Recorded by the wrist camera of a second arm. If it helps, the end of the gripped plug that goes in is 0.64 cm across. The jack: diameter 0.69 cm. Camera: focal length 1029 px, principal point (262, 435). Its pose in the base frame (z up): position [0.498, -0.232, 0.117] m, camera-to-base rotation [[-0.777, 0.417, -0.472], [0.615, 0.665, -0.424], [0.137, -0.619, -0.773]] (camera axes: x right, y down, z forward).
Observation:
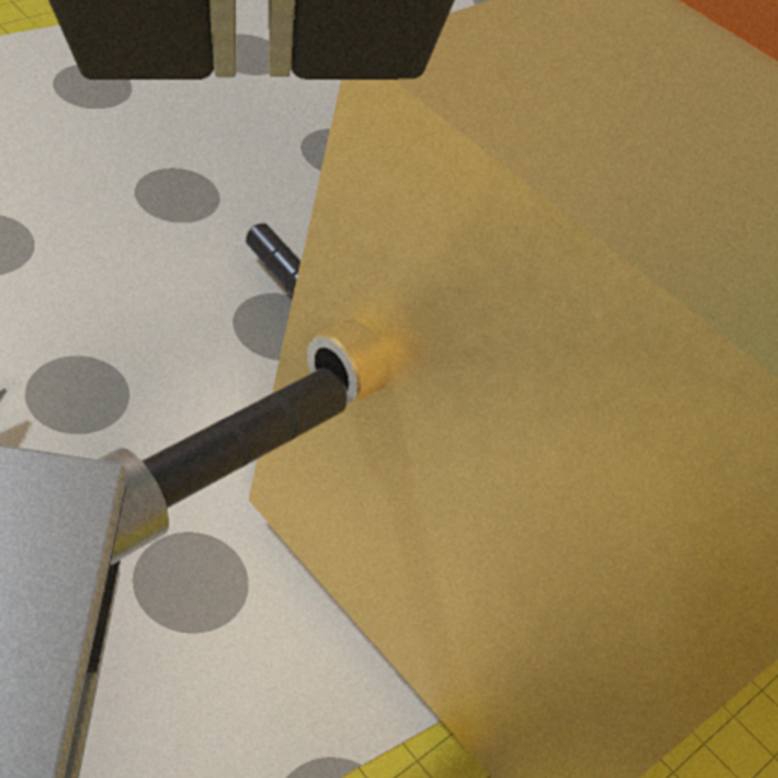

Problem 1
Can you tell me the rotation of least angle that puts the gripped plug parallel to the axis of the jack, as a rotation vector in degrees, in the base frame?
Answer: [0, 0, 0]
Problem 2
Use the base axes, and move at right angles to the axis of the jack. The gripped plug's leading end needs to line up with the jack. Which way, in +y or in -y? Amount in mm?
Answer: -y, 2.2 mm
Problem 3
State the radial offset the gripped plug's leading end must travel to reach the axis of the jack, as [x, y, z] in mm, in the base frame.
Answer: [0.0, -2.2, 0.4]
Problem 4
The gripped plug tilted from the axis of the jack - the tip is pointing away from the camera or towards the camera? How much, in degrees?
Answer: 0°
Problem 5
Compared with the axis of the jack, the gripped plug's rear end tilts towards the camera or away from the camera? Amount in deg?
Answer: 0°
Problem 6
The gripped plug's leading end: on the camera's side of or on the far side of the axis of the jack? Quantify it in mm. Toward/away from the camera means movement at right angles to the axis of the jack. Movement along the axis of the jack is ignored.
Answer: camera's side, 0.8 mm
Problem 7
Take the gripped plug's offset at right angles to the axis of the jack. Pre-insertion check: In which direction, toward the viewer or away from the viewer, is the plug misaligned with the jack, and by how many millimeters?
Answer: Toward the viewer, 0.8 mm
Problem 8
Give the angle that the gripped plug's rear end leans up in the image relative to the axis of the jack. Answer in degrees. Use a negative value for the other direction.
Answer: 0
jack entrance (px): (331, 371)
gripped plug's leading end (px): (335, 388)
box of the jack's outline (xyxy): [314, 347, 349, 395]
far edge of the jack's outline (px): (319, 378)
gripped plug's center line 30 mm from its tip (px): (140, 491)
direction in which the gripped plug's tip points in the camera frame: [0.78, -0.42, 0.47]
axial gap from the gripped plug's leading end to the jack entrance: 1.1 mm
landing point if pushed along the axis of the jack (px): (342, 384)
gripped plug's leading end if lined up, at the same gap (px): (325, 375)
